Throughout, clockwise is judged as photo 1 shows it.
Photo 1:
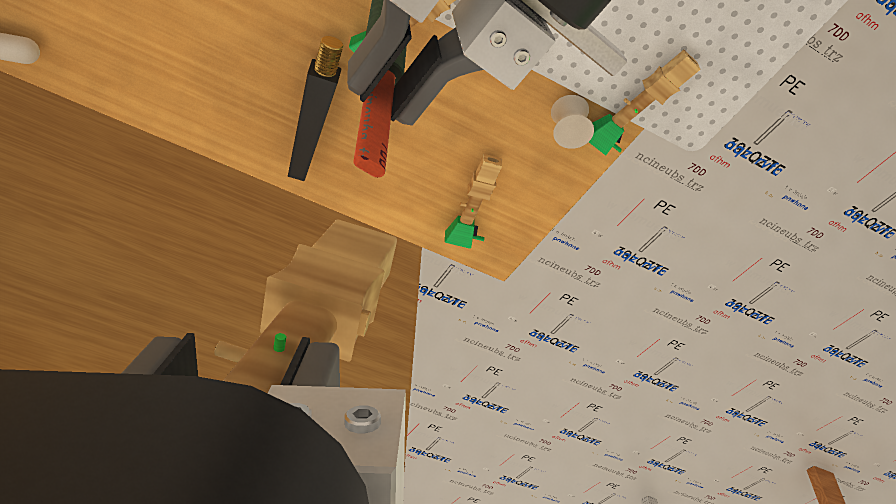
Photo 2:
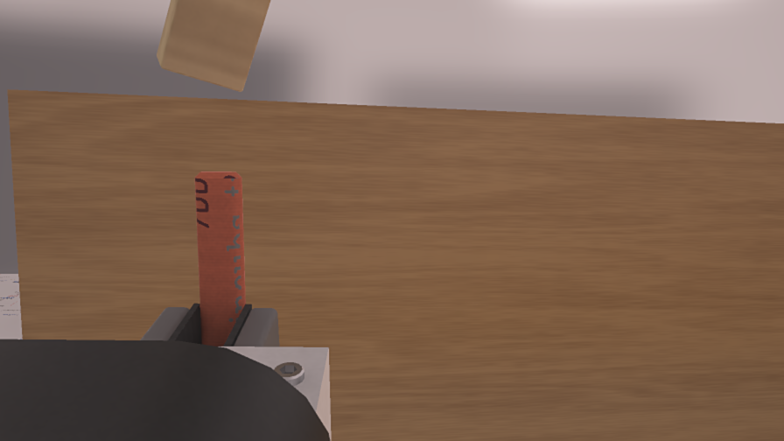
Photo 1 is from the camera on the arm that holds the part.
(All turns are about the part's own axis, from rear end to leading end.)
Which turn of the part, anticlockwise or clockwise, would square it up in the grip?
anticlockwise

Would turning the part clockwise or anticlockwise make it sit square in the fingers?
anticlockwise
